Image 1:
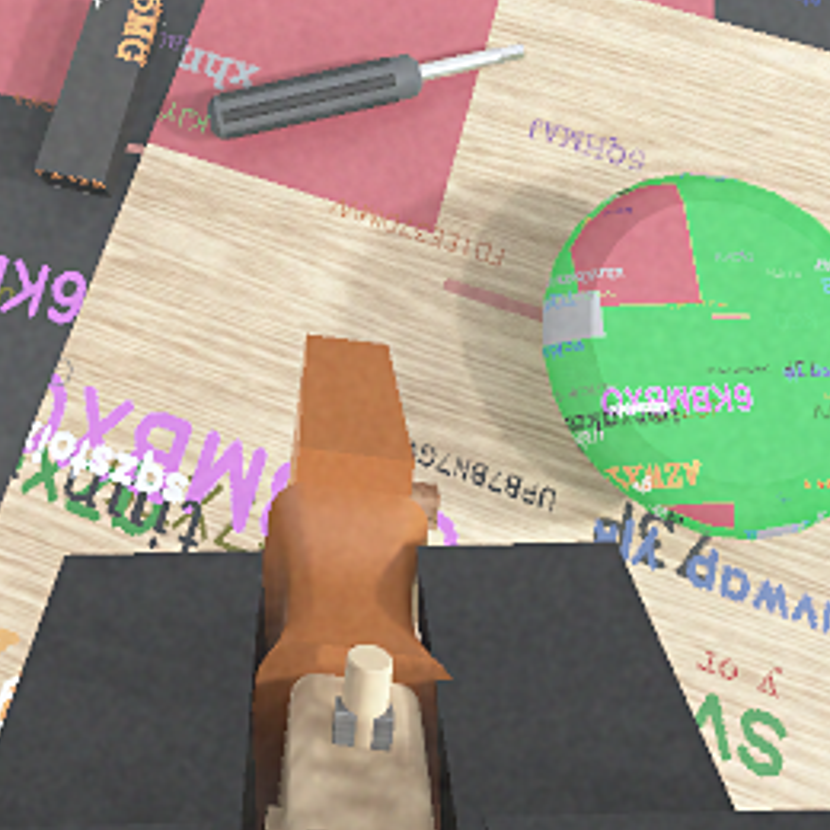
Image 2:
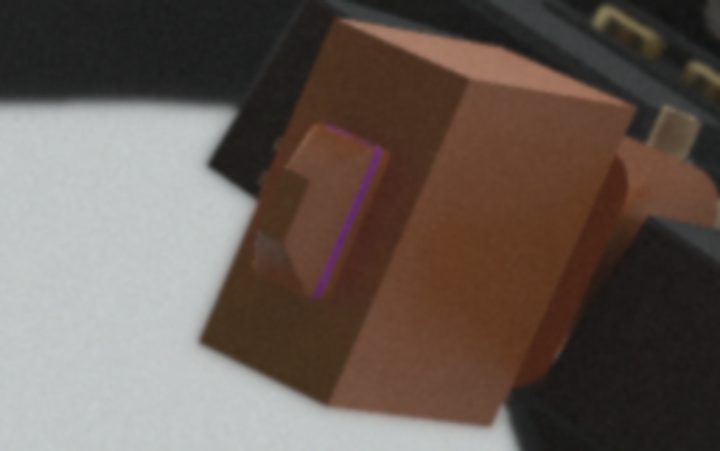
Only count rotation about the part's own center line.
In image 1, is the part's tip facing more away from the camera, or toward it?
away
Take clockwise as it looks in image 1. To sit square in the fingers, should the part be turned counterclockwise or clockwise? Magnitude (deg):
counterclockwise, 9 deg
